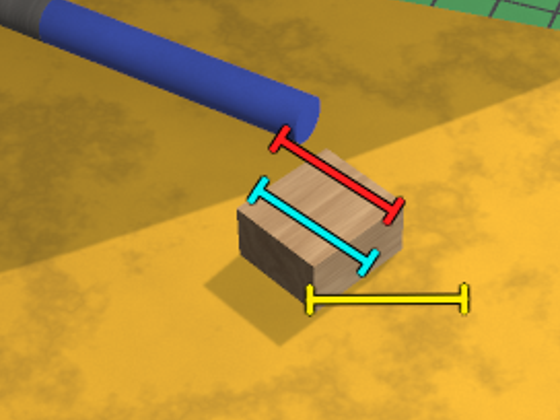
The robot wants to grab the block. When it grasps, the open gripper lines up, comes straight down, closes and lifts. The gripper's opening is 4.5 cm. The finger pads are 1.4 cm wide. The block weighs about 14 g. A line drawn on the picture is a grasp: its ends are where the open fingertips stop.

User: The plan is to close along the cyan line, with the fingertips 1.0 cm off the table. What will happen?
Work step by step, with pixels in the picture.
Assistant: Open fingertips: (258, 190) and (368, 262)
Way in: clear.
The fingers overlap it by 1.0 cm from their tips.
Width at the pads: 3.2 cm
Once gripped, the pads press on it head-on.
Weight: about 14 g
Center of mass: (320, 229), 0.1 cm horizontally from the middle of where it's gripped
The pads can hold that.
Answer: It's held firmly, and lifts cleanly.
